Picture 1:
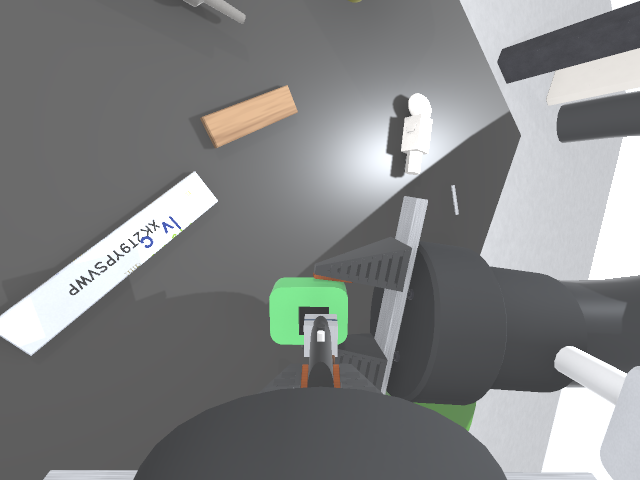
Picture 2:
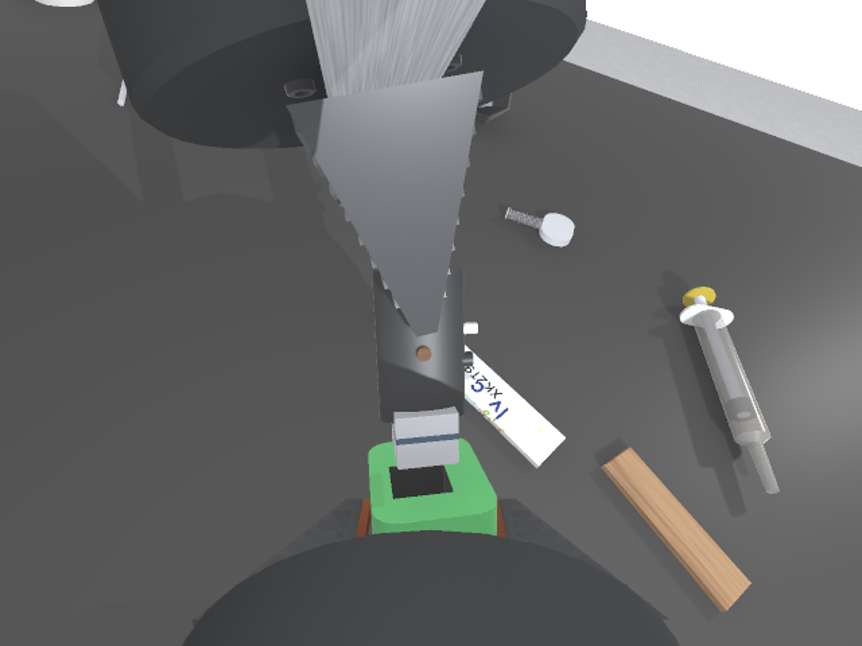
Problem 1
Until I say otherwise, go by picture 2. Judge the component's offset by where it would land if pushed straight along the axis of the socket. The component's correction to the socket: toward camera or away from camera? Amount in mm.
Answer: Away from camera, 3 mm.

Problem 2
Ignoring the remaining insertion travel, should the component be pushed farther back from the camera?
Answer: Yes.

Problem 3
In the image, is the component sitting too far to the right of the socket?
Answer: Yes

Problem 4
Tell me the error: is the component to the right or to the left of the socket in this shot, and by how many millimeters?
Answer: To the right, 1 millimeter
